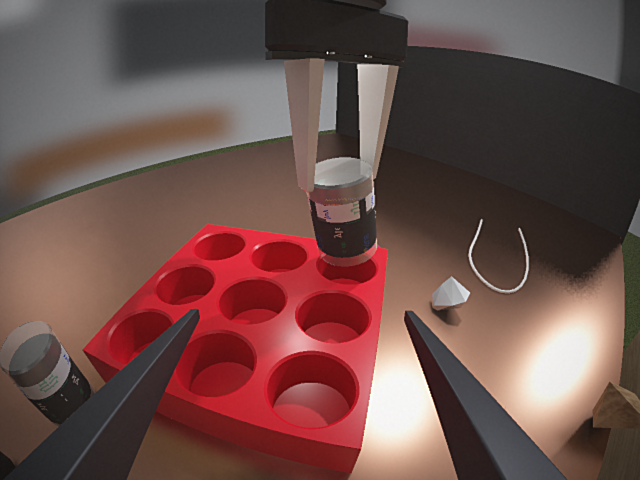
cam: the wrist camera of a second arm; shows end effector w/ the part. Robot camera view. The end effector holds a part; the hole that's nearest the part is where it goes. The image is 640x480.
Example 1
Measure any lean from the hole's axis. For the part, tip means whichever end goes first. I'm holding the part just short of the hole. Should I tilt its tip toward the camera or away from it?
Toward the camera.
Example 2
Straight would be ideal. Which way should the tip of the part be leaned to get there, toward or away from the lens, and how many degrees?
Toward the lens, 8°
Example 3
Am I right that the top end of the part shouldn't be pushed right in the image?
No
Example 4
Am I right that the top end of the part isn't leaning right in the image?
Yes
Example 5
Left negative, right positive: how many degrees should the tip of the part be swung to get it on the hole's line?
-9°
